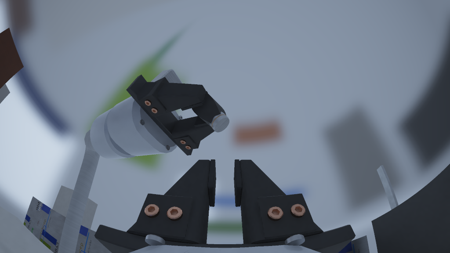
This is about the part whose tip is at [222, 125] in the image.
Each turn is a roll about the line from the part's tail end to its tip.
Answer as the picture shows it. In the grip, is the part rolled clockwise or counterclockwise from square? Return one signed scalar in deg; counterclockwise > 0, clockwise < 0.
12
